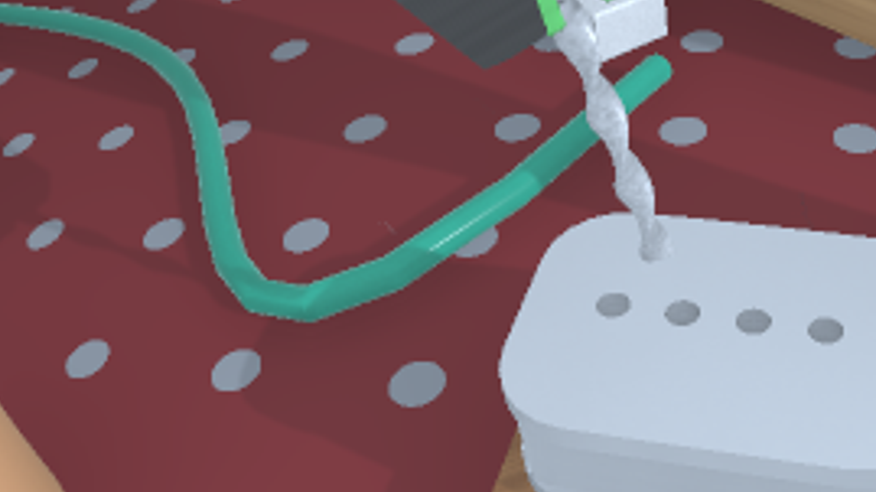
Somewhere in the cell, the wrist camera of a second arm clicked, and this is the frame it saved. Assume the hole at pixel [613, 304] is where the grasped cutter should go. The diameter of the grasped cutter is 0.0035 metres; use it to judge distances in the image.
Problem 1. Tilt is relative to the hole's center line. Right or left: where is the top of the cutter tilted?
left

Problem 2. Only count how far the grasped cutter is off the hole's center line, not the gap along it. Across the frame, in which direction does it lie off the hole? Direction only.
right

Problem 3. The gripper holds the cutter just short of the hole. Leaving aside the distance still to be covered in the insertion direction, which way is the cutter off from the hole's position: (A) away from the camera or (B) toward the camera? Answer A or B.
B

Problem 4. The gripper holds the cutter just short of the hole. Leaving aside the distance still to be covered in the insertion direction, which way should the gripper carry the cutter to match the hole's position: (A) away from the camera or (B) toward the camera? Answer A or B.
A
